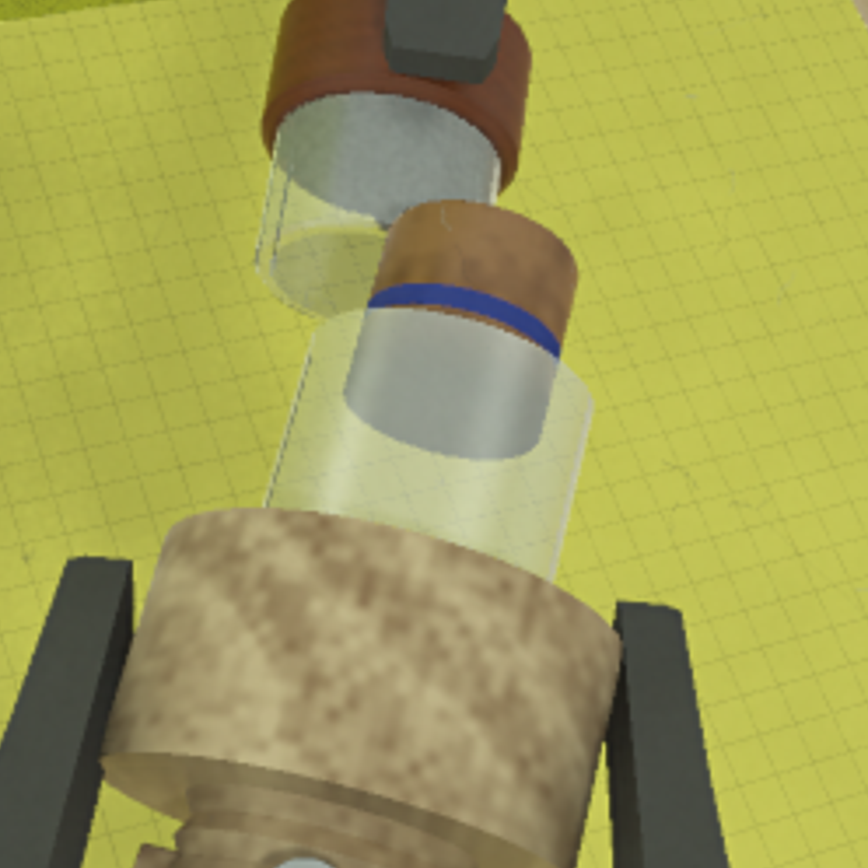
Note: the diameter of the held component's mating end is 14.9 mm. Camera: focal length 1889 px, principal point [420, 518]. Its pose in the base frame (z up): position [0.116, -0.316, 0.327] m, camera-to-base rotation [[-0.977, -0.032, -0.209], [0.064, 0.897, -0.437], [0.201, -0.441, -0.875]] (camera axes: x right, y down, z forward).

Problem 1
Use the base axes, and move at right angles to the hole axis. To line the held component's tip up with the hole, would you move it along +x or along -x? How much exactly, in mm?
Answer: +x, 6.6 mm

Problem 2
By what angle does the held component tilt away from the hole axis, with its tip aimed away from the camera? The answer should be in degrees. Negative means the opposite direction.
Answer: -1

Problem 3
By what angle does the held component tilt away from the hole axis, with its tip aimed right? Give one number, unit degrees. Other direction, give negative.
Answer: 6

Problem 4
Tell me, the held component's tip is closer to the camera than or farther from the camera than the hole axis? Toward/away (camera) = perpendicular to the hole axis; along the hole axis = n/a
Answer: closer

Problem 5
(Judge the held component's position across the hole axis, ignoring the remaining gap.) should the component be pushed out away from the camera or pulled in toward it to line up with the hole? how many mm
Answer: pushed out away from the camera, 14.0 mm

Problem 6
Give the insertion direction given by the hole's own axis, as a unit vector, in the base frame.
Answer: [-0.17, -0.98, 0.12]

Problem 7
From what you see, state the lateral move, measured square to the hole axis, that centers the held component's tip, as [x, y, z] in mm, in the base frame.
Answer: [6.6, -3.0, -14.8]

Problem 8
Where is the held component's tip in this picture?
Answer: [484, 250]

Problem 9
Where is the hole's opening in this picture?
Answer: [368, 282]

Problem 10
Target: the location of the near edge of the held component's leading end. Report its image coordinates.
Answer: [494, 205]

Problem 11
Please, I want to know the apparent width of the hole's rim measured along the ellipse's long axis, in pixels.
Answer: 197 px

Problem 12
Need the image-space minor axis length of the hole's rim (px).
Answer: 92 px

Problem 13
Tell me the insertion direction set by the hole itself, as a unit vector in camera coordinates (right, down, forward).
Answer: [0.13, -0.92, 0.36]

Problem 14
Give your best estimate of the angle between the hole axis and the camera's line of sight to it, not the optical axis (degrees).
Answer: 62°

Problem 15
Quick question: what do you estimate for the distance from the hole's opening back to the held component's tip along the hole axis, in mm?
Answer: 3.2 mm

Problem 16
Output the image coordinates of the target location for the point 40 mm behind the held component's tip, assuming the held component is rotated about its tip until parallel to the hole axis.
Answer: [415, 764]

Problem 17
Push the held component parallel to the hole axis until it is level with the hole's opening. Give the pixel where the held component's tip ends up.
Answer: [489, 213]
